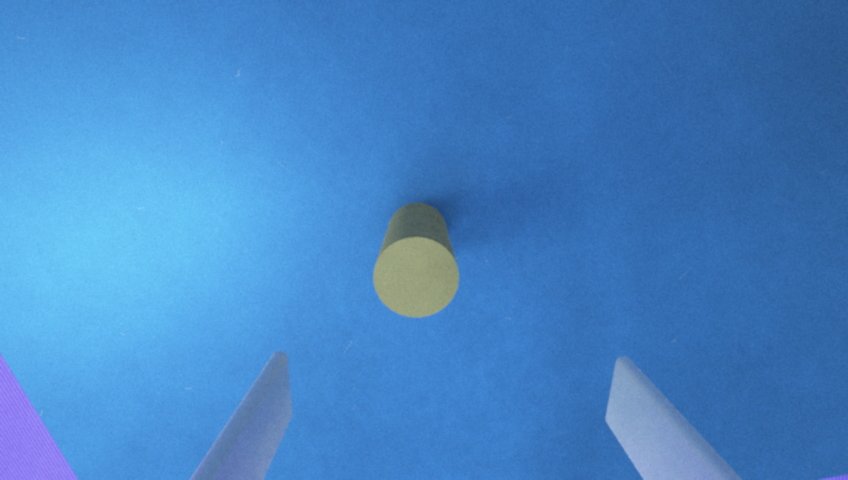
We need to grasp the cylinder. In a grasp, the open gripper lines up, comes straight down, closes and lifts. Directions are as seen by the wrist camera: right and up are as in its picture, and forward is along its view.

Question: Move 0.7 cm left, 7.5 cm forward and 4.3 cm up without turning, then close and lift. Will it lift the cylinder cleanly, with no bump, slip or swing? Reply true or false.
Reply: true

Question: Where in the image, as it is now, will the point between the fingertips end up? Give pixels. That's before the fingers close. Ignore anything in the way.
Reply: (424, 234)

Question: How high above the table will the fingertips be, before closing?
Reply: 5.1 cm
